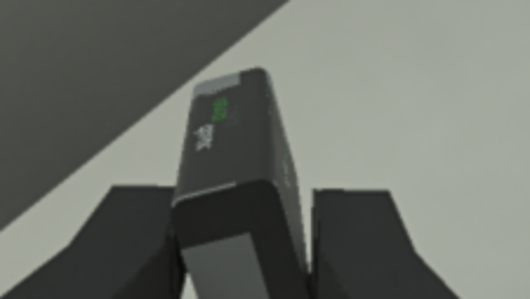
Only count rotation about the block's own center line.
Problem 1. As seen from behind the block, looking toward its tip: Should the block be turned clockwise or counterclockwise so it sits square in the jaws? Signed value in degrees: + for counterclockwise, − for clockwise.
-15.1
